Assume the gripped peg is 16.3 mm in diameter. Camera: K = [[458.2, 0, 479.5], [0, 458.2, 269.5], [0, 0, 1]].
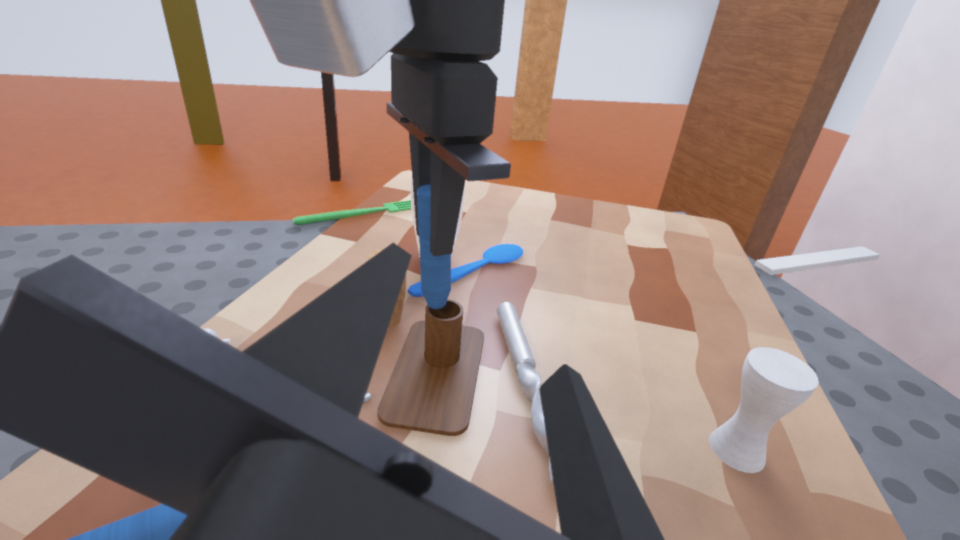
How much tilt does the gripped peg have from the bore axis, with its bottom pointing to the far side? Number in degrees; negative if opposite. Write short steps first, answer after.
If it were straight, the gripped peg would be seen about 55° from end-on
It's seen about 54° from end-on
Its upper end leans 55 - 54 = 1° to the near side, so its bottom points to the far side
Final answer: 1
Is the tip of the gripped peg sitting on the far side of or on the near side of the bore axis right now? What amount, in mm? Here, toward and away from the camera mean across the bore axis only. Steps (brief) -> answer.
Bottom at (436, 303), bore at (444, 309)
Gap along the axis ≈ 1.6 mm
Pushed straight in, it lands at (436, 305)
Its miss has a component of 3.3 px to the far side
Scale that way ≈ 1.05 px/mm
Offset = 3.3 / 1.05 = 3.1 mm
Final answer: 3.1 mm to the far side
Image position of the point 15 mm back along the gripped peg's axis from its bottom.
(436, 280)
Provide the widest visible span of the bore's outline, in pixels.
32
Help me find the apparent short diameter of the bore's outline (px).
19
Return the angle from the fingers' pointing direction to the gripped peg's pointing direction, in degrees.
3
